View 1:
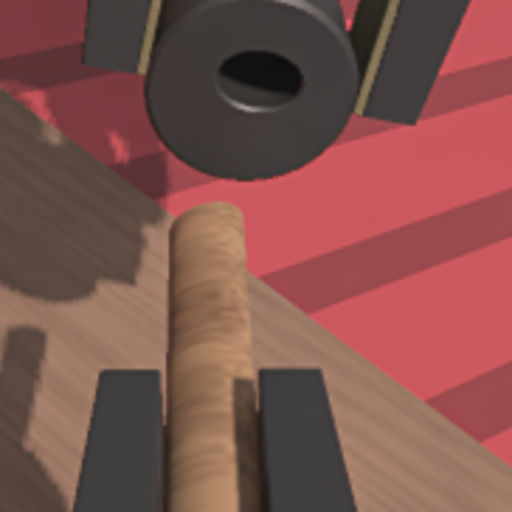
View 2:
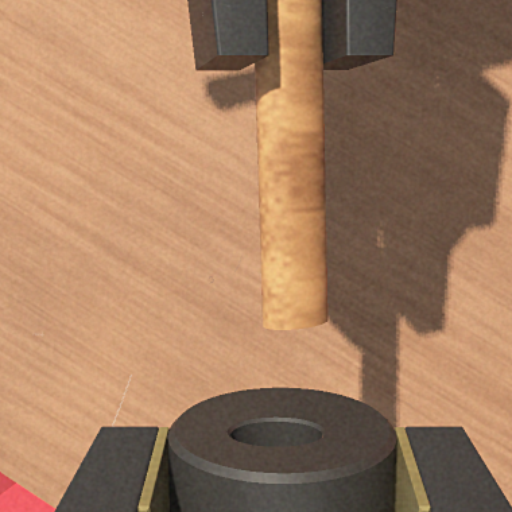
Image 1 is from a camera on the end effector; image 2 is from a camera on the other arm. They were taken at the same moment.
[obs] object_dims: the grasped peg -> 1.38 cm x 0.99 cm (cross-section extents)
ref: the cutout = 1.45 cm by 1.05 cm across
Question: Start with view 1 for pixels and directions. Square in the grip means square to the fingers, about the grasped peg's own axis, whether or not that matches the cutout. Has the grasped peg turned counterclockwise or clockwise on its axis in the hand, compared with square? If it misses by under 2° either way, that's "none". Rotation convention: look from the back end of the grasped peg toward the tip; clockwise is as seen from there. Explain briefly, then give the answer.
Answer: Across its tip, its midline runs from (172, 242) to (240, 211)
Square in the fingers, that would run from (166, 228) to (244, 225)
So it's rolled about 28° counterclockwise
So: counterclockwise

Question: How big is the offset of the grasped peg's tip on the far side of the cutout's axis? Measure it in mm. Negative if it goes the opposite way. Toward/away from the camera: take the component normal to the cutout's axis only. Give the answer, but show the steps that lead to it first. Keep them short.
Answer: View 1: tip at (205, 227), cutout at (259, 81)
View 2: tip at (295, 322), cutout at (276, 431)
Let g be the gap along the axis, d the offset away from view 1's camera, and s the offset to the right in view 1
s ≈ -10.1 mm
In view 1 it looks 24.0 mm out along the axis: 0.44 g + 0.89 d + 0.06 s = 24.0
In view 2 it looks 19.6 mm out along the axis: 0.92 g + 0.38 d - 0.11 s = 19.6
Solving: g = 10.9 mm, d = 22.3 mm
So: +22.3

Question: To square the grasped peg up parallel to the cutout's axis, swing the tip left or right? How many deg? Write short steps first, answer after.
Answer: Tip at (205, 227)
50 mm back along its center line: (211, 445)
If it were straight, that would be at (205, 429)
The difference has a component of 4.2 px right
At about 7.29 px/mm, that's 4.2 / 7.29 = 0.6 mm
Its back end leans asin(0.6 / 50) = 1° that way, so its tip points left
So: right, 1°

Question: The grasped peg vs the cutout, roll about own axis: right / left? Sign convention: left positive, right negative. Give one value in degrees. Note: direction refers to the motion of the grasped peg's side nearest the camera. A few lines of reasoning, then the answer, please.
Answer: Across its tip, its midline runs from (172, 242) to (240, 211)
Matched to the cutout, that would run from (167, 220) to (243, 233)
So it's rolled about 42° left
So: +42

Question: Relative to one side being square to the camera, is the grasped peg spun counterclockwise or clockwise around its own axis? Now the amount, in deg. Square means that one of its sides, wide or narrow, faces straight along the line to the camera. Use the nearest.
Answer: counterclockwise, 28°

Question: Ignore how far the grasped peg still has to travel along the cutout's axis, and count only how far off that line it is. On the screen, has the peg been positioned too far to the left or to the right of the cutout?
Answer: It has been positioned too far to the left.

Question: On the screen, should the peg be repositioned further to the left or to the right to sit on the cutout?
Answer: It should be repositioned further to the right.

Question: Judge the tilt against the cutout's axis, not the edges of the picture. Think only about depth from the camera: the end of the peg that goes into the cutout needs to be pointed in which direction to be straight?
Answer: Away from the camera

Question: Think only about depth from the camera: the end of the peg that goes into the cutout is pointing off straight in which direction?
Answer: Toward the camera

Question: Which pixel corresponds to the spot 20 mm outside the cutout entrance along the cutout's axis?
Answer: (264, 139)

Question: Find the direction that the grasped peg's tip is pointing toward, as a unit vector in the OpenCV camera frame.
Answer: [0.08, -0.64, 0.77]

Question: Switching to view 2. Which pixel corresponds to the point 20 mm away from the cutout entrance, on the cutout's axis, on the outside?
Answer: (276, 308)

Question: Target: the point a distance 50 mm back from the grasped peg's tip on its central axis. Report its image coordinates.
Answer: (288, 42)

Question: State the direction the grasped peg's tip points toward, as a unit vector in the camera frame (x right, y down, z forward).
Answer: [0.03, 0.99, 0.14]

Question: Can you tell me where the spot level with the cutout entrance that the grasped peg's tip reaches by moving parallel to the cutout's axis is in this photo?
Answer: (295, 379)

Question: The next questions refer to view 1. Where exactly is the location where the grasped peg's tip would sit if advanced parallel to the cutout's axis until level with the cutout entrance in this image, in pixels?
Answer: (205, 193)
